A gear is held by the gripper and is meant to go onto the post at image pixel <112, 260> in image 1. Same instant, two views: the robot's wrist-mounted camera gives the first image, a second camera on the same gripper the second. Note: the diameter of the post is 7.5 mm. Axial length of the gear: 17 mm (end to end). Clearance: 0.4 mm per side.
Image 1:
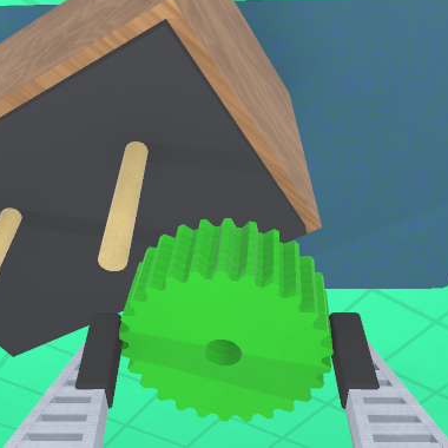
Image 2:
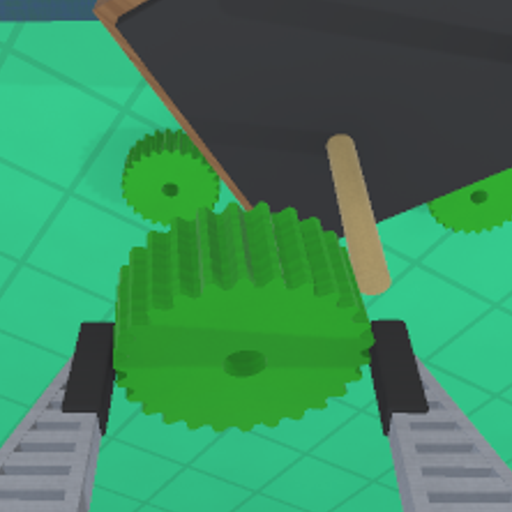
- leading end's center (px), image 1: (229, 295)
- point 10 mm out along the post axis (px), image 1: (106, 291)
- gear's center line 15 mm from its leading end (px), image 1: (223, 344)
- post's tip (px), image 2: (373, 282)
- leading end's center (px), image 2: (234, 286)
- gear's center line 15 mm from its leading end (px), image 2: (243, 352)
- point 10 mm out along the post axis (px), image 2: (382, 320)
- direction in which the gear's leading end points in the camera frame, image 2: [-0.08, -0.58, 0.81]
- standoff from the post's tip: 6.2 mm
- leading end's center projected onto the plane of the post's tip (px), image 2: (234, 263)
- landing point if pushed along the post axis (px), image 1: (228, 276)
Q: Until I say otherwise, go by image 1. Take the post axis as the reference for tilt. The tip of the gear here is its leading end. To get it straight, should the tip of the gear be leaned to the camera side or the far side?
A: Lean it 3° to the camera side.
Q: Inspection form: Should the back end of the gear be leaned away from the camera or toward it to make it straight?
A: The back end should be leaned 3° away from the camera.
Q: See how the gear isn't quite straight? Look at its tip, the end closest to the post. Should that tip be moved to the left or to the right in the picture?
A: Left
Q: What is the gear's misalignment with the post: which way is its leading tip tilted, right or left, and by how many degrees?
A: Right, 6 degrees
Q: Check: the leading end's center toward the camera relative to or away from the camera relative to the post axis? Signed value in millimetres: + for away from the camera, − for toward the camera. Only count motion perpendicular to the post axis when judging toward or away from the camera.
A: 2.1
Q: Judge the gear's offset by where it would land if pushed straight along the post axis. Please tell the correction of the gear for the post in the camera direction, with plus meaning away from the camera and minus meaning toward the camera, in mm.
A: -2.1 mm
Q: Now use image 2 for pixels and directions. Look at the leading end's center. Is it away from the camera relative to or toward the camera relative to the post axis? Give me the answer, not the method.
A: toward
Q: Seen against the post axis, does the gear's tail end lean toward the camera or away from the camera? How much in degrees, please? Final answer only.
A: away, 5°
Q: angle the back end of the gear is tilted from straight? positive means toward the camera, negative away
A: -5°
